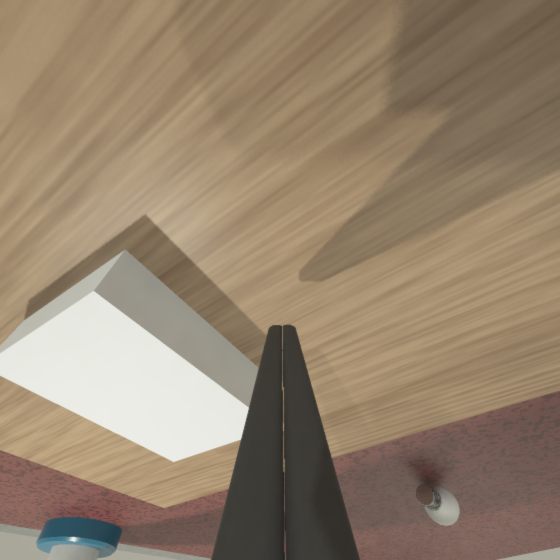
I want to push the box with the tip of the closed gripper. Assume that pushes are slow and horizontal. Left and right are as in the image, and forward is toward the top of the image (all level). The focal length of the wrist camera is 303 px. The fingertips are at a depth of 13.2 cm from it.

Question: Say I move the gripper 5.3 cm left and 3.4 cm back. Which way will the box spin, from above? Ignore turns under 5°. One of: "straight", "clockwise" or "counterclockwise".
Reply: straight
